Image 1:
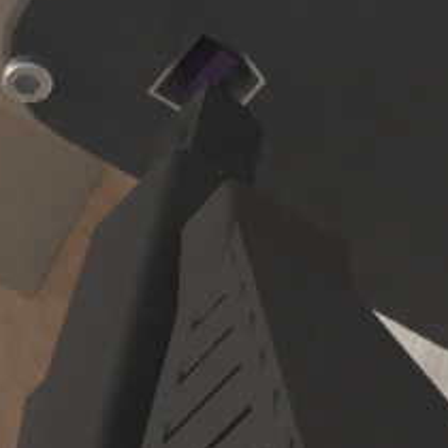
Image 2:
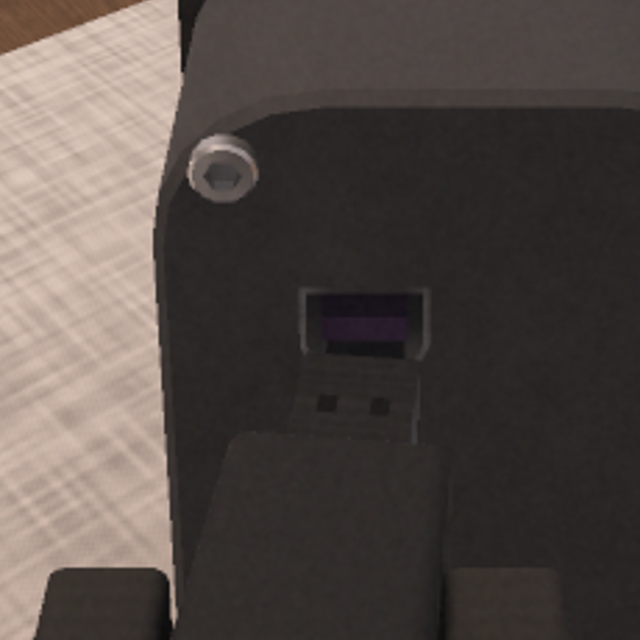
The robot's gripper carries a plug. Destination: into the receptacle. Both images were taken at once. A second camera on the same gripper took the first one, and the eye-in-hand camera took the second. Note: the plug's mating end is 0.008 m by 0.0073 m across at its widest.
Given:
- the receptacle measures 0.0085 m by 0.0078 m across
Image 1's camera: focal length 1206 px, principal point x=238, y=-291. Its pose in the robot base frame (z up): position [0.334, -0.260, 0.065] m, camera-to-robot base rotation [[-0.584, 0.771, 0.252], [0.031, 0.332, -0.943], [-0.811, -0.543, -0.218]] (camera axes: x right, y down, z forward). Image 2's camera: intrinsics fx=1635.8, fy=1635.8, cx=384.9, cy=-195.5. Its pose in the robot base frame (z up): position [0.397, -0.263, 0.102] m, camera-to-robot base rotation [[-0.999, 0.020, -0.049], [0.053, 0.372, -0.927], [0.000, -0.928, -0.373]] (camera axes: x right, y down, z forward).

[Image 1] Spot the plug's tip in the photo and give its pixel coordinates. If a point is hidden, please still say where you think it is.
x=215, y=124
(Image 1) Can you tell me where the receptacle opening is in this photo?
x=210, y=81
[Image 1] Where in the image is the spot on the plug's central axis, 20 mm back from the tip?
x=174, y=303
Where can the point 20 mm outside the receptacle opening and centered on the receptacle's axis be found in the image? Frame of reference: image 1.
x=205, y=240
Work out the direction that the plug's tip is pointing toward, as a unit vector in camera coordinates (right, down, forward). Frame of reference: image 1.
[0.15, -0.39, 0.91]
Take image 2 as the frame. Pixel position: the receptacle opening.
x=364, y=336
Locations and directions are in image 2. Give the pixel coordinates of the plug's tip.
x=363, y=399
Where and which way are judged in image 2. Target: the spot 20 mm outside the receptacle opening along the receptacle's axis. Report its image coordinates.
x=360, y=555
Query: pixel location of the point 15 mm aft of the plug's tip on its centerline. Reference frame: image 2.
x=334, y=551
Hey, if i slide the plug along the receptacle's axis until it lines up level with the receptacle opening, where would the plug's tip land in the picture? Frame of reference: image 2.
x=364, y=344
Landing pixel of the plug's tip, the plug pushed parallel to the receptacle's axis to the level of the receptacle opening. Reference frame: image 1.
x=216, y=85
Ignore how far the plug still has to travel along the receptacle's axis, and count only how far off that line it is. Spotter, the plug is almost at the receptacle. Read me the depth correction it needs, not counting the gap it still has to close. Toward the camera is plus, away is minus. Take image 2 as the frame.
+1 mm
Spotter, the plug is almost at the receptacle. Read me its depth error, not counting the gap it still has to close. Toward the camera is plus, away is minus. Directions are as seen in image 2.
-1 mm
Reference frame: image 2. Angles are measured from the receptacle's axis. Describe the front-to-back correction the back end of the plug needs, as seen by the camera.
Leaning away from the camera
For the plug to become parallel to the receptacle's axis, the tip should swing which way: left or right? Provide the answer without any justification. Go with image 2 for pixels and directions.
Left
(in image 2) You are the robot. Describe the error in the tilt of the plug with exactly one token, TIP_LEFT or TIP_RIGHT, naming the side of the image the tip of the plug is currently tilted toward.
TIP_RIGHT
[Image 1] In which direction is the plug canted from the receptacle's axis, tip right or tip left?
Right
